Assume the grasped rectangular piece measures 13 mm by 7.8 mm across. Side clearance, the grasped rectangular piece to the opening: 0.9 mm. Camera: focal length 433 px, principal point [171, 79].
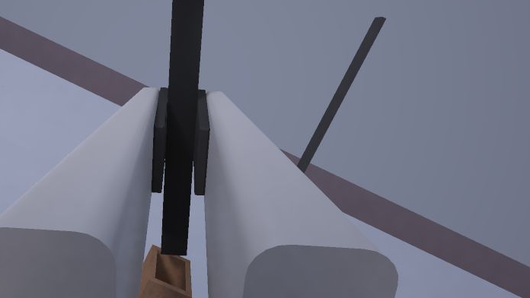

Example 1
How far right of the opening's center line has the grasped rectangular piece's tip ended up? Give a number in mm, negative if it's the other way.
-2.7
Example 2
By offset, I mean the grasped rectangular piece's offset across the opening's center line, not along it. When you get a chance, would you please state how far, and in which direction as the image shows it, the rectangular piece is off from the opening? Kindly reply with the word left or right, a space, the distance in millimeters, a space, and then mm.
left 2.7 mm
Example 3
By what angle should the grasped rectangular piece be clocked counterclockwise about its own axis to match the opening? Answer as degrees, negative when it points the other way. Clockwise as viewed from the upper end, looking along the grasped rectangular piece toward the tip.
-1
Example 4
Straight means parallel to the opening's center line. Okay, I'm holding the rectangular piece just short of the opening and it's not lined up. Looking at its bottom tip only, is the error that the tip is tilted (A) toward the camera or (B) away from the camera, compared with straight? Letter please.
B
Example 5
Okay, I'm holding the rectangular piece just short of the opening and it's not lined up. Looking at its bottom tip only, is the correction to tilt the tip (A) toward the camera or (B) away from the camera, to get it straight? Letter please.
A
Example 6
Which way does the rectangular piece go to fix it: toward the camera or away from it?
Toward the camera, 6.8 mm.
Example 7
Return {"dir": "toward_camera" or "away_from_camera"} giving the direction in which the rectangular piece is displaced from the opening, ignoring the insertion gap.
{"dir": "away_from_camera"}
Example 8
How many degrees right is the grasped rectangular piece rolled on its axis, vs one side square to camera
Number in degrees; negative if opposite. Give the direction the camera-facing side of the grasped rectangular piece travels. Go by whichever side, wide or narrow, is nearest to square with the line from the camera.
1
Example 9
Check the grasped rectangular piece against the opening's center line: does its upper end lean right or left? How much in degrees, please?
19 degrees left
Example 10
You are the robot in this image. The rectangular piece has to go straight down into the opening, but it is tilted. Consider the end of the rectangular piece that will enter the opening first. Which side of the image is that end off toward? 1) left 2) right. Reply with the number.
2
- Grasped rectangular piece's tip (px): [174, 242]
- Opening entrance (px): [170, 269]
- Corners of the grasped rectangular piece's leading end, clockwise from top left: [165, 230], [183, 231], [183, 255], [163, 254]
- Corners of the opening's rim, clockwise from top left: [157, 249], [185, 261], [186, 291], [155, 278]
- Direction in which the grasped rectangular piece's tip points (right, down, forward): [-0.05, 0.95, 0.31]
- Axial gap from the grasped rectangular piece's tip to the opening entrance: 4.4 mm
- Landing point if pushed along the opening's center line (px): [168, 254]
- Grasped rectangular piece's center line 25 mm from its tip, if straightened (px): [208, 173]
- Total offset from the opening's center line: 7.3 mm
